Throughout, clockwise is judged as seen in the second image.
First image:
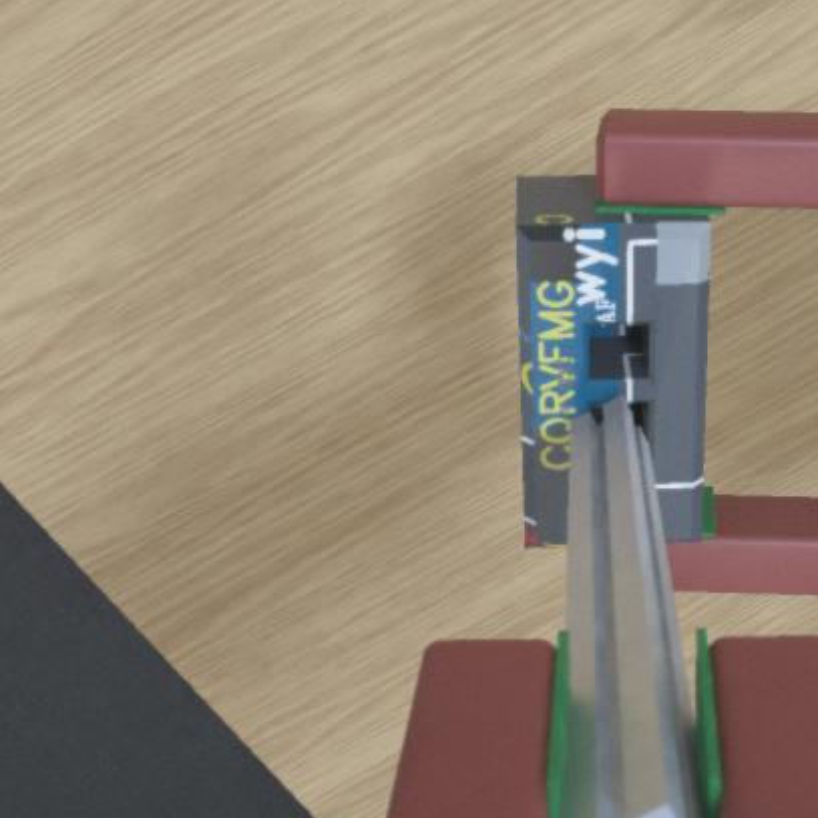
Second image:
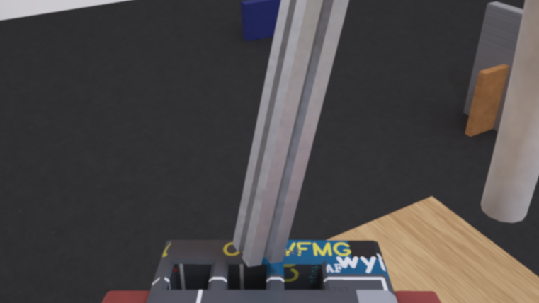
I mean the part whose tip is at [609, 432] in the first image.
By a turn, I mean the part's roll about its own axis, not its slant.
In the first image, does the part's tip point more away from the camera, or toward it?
away

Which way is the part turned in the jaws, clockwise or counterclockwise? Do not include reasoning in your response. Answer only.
counterclockwise

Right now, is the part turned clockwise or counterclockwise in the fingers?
counterclockwise
